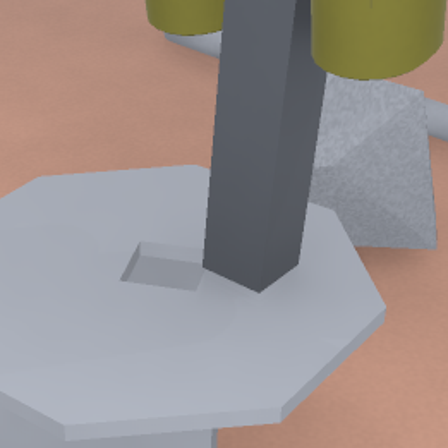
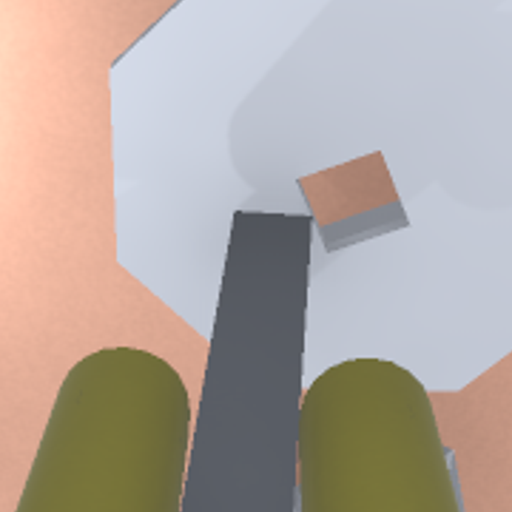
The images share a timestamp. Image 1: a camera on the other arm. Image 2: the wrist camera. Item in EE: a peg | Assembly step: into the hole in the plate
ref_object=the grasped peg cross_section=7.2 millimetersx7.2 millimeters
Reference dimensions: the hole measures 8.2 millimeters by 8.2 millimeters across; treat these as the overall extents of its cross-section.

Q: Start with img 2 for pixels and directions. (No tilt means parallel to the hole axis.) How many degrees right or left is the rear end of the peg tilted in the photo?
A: 2° left.
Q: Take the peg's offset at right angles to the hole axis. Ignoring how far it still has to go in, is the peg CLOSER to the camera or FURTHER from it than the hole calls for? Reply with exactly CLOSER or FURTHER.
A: FURTHER
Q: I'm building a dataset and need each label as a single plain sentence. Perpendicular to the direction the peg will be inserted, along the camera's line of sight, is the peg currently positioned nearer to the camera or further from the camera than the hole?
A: It is positioned further from the camera.
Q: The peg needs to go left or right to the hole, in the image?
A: Right
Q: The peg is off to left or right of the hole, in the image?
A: Left
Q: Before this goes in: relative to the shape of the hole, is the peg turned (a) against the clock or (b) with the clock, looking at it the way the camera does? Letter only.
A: b
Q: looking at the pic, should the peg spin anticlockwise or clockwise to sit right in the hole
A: anticlockwise
